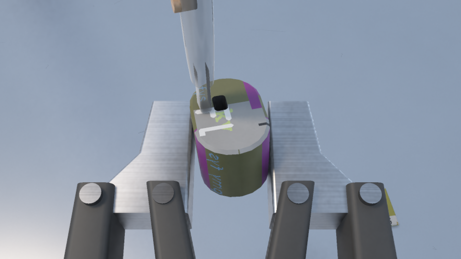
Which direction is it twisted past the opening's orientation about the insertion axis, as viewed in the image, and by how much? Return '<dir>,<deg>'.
counterclockwise,7
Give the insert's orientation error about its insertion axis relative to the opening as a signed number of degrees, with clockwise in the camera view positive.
-7°
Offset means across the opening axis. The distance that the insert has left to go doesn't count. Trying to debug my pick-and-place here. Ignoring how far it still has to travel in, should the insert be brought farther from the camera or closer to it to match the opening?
Farther
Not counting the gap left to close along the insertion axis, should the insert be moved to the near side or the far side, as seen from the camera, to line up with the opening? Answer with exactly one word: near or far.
far
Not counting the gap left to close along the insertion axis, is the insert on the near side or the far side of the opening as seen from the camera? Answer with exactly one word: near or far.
near
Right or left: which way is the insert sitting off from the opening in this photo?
left
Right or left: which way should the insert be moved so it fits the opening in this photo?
right
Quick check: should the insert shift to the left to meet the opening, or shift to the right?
It should shift to the right.
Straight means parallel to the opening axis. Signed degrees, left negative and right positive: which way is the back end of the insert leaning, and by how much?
+2°
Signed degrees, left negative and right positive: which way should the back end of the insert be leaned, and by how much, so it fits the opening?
-2°
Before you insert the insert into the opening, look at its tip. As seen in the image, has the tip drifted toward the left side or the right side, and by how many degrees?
The left side, 2 degrees
